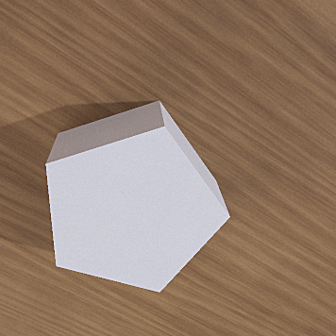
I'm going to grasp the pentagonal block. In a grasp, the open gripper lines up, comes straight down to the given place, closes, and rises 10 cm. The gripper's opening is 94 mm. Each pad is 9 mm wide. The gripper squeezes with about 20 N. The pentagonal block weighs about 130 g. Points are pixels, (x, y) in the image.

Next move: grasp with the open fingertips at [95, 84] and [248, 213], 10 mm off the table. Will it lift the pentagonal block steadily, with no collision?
Yes.
